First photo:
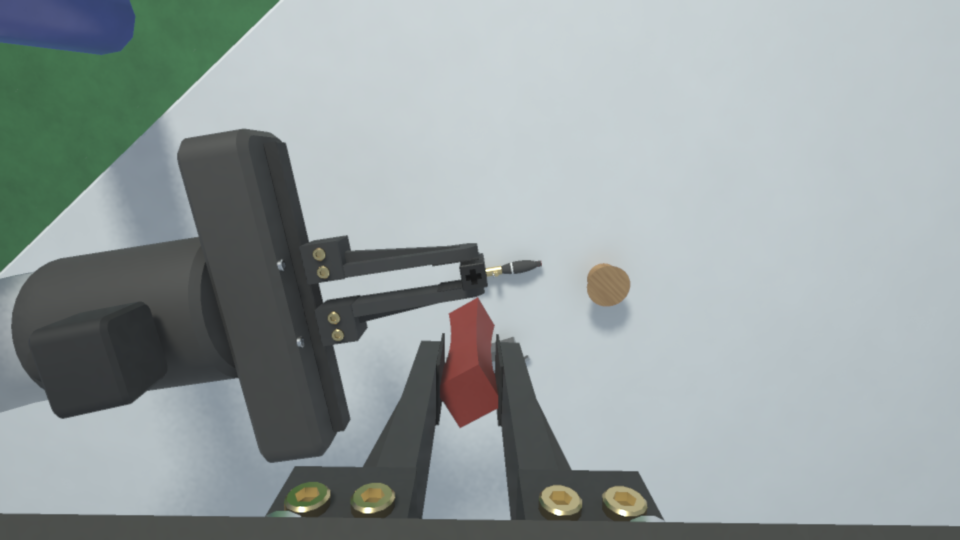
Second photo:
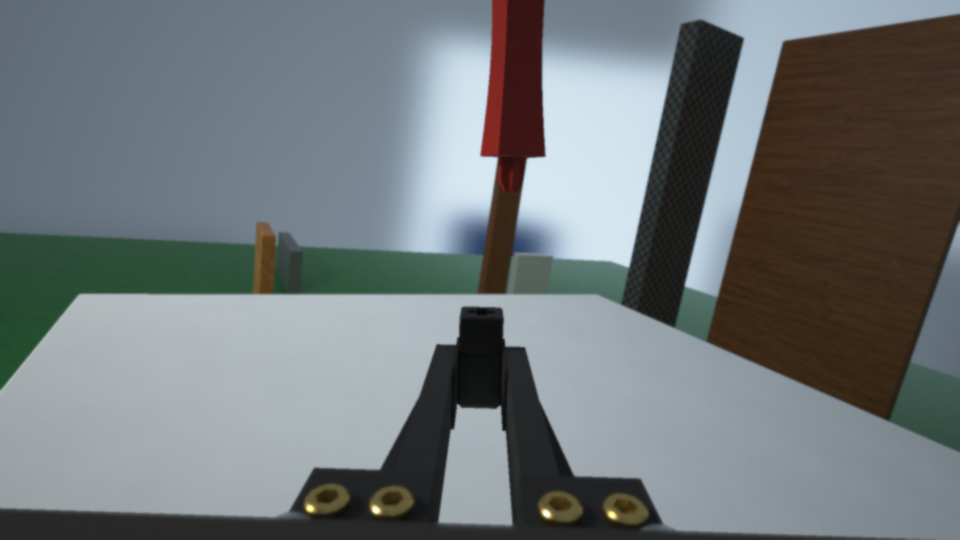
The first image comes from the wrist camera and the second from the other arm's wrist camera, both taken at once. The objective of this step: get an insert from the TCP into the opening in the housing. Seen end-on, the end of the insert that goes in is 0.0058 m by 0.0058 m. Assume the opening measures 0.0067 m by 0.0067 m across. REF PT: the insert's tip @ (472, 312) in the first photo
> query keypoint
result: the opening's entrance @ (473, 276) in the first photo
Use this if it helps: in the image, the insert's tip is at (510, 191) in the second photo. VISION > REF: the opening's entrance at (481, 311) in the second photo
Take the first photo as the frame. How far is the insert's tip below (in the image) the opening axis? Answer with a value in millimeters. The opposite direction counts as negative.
6

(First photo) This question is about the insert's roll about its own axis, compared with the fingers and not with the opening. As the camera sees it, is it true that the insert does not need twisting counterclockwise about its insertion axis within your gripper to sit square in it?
Yes

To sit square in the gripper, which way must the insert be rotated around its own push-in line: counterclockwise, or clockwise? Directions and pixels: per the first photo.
It must be rotated clockwise, by 31.1 degrees.

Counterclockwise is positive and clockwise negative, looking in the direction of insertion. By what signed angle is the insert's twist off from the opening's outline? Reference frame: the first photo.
+20.9°

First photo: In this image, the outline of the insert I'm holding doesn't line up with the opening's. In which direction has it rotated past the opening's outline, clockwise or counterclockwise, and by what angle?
Counterclockwise, 20.9°.
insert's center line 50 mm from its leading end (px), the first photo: (470, 370)
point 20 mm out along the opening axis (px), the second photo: (484, 232)
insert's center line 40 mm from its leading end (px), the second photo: (517, 8)
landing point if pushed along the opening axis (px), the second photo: (505, 314)
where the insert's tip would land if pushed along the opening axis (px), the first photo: (472, 291)
